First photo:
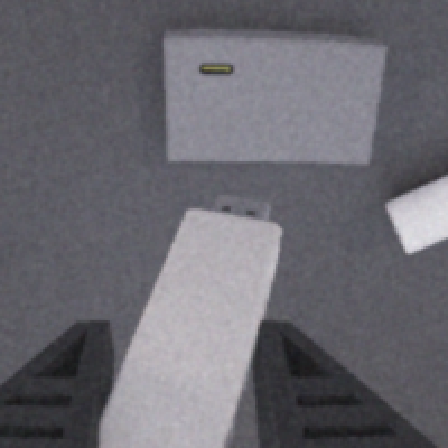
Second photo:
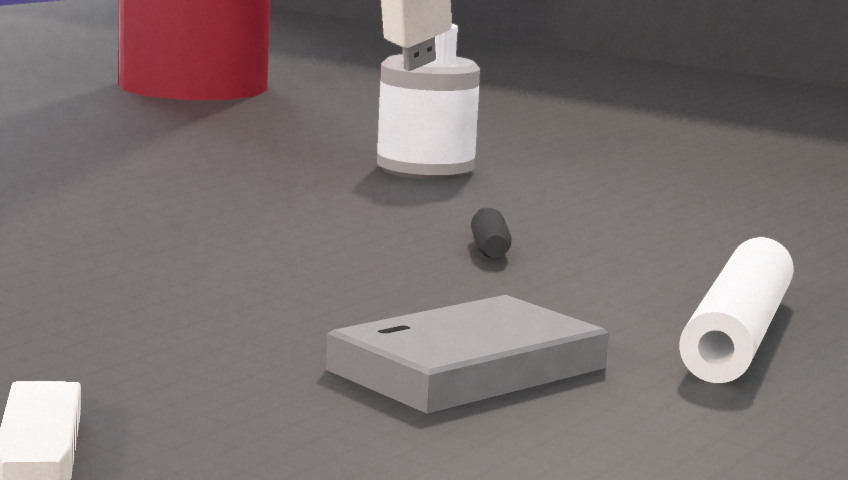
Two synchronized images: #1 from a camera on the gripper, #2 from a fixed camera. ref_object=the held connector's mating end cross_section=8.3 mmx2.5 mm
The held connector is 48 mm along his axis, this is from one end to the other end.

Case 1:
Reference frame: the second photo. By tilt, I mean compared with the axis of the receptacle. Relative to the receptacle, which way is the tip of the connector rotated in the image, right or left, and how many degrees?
Right, 6 degrees
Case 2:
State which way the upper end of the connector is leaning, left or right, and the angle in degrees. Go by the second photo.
Left, 6 degrees
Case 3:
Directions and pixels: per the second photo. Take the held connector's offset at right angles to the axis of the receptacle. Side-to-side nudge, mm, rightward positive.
-3 mm
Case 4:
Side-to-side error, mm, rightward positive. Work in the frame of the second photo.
3 mm
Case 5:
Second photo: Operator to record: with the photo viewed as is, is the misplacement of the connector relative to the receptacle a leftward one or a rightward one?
Rightward
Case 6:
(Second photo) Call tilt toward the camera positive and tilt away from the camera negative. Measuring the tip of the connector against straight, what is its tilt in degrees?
-18°
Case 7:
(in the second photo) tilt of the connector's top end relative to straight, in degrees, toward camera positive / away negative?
+18°
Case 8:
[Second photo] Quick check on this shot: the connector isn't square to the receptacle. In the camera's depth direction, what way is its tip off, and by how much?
Away from the camera, 18°
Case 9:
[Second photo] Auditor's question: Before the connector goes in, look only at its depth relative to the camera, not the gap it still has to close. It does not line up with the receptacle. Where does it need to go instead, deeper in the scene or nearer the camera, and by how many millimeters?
Deeper in the scene, 2 mm
